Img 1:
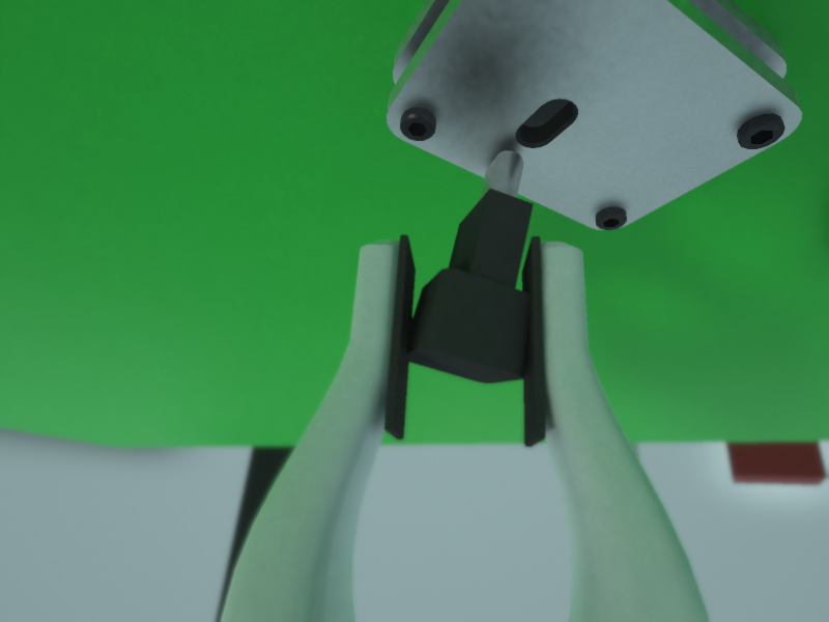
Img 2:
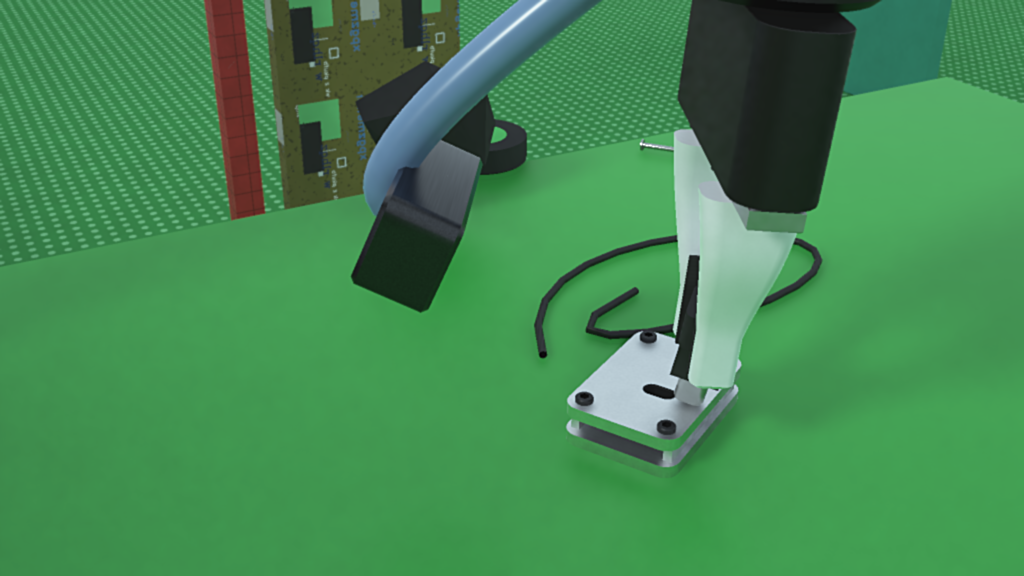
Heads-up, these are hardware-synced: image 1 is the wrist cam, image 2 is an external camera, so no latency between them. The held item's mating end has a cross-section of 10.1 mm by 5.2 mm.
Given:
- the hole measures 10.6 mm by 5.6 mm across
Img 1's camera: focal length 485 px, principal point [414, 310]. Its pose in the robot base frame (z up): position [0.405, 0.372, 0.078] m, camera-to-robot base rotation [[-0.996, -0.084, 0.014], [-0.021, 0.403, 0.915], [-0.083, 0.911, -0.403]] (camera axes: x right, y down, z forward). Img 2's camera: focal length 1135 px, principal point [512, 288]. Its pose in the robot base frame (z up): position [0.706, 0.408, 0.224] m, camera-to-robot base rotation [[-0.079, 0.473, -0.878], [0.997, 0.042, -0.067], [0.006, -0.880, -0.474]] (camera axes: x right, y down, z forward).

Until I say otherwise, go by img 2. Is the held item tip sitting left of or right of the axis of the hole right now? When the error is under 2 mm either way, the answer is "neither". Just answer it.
right

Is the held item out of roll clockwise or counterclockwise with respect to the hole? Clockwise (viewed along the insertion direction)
counterclockwise

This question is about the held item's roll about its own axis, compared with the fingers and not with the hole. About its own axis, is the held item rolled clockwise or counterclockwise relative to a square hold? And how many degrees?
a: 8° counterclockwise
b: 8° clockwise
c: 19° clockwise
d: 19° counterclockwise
c

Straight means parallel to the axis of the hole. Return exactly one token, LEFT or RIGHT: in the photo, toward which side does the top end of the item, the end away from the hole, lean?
RIGHT

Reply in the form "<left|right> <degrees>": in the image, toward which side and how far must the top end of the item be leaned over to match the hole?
left 10

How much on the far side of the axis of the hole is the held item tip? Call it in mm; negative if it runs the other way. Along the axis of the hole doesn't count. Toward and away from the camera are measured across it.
-4.2

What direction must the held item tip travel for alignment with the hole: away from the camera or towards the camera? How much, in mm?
4.2 mm away

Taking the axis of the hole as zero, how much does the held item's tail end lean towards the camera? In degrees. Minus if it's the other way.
9

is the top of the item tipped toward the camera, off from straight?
yes
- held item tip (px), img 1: [505, 164]
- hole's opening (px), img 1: [545, 125]
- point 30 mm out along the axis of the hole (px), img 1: [551, 282]
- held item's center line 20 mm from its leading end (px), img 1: [482, 262]
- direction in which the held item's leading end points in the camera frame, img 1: [0.25, -0.94, 0.25]
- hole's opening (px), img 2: [659, 391]
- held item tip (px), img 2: [688, 398]
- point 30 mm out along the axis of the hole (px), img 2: [665, 313]
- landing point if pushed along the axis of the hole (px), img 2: [687, 401]
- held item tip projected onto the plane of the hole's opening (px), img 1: [505, 159]

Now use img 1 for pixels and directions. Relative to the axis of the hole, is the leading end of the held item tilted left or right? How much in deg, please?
11° right

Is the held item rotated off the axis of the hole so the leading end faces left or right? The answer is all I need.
right
